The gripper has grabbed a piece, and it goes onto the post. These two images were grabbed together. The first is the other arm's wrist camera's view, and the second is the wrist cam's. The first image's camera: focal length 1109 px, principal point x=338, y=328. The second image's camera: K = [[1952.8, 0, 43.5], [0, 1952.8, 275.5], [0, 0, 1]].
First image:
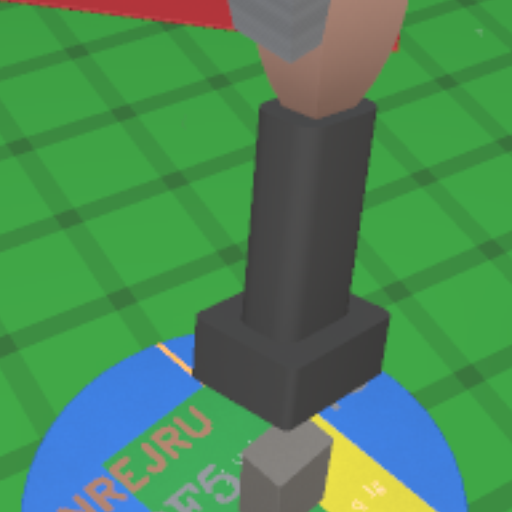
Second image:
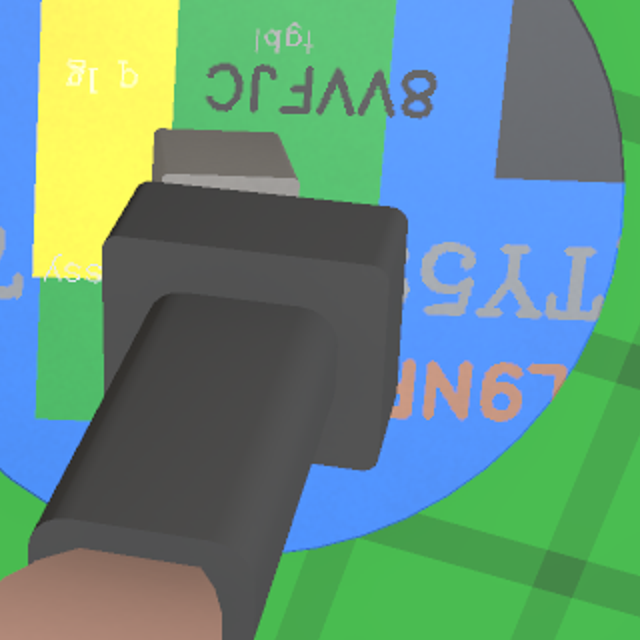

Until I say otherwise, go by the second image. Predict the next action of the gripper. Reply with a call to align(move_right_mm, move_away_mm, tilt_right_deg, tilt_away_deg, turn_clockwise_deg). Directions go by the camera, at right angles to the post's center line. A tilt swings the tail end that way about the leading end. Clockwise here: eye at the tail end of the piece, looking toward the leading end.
align(-1.7, -0.6, 19, -7, 2)
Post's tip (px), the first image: x=287, y=446
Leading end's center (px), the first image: x=288, y=374
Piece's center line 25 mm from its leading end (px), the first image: x=304, y=233
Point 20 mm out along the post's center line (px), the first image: x=295, y=379
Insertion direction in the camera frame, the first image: [-0.09, 0.62, 0.78]
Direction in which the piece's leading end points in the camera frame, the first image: [-0.12, 0.85, 0.52]
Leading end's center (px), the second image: x=267, y=292
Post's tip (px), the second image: x=228, y=222
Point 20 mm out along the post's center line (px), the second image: x=244, y=281
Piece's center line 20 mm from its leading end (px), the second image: x=217, y=409
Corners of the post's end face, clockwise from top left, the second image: x=161, y=173, x=300, y=178, x=293, y=270, x=157, y=265
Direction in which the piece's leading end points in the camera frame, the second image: [0.30, -0.47, 0.83]
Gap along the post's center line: 23 mm
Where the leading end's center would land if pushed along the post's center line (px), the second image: x=245, y=223
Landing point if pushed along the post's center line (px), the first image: x=280, y=452
